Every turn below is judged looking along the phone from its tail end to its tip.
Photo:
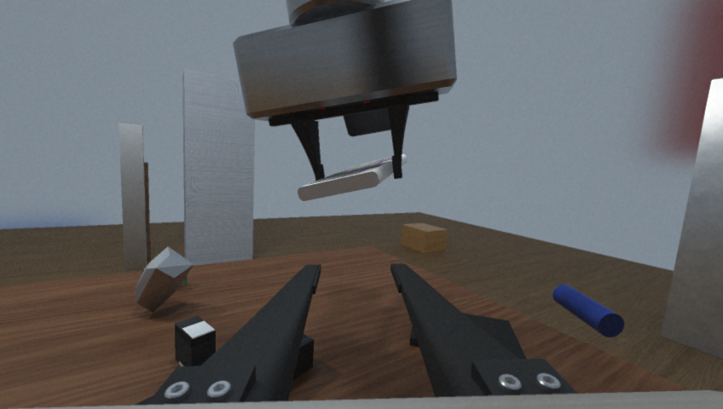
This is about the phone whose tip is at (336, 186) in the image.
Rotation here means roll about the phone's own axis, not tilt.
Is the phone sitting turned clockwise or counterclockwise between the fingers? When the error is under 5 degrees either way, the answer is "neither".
clockwise
